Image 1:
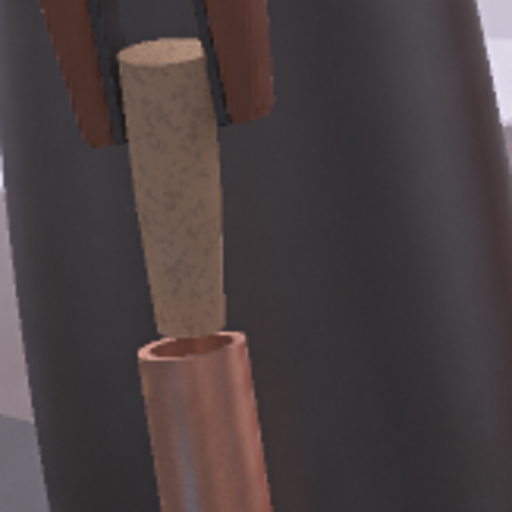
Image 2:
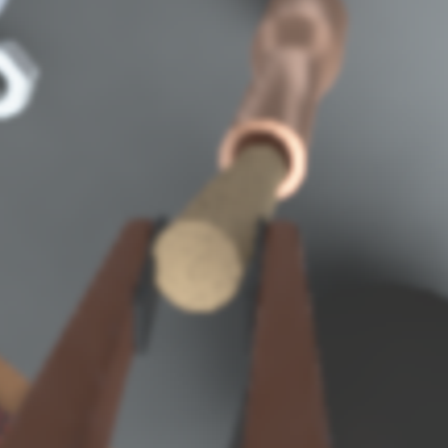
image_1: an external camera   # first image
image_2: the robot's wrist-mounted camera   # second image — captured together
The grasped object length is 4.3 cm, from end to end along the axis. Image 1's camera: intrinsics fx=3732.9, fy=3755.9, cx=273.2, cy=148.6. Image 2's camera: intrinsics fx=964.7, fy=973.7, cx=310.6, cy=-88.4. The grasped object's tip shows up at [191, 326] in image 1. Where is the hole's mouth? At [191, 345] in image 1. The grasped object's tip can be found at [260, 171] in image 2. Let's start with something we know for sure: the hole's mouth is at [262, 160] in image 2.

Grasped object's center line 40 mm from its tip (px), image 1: [166, 71]
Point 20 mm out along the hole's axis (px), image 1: [171, 216]
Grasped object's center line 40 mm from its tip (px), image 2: [201, 257]
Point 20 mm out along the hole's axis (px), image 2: [246, 208]
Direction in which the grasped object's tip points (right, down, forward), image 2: [0.17, -0.07, 0.98]
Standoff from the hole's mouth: 2.6 mm
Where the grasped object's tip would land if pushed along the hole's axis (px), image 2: [262, 165]
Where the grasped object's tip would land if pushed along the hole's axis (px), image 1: [193, 343]

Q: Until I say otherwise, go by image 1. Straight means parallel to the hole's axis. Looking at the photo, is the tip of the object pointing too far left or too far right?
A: It's pointing too far left.

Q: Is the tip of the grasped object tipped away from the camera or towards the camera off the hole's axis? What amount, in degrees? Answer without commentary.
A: Away, 7°

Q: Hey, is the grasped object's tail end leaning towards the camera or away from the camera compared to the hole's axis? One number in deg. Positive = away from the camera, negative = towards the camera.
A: -7
